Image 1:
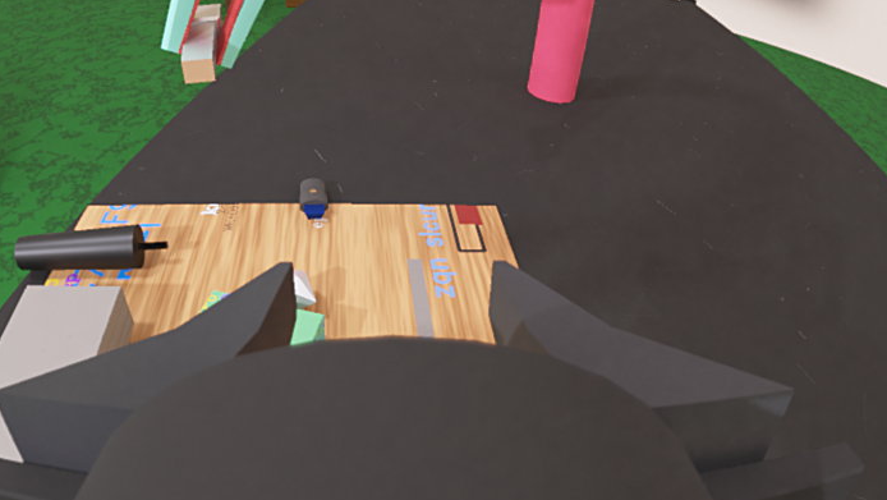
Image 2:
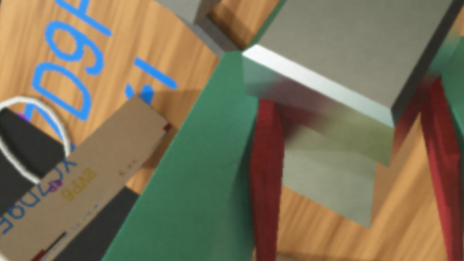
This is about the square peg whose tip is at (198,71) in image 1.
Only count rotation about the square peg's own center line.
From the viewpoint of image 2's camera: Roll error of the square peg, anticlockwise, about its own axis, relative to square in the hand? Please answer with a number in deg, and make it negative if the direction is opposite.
-31
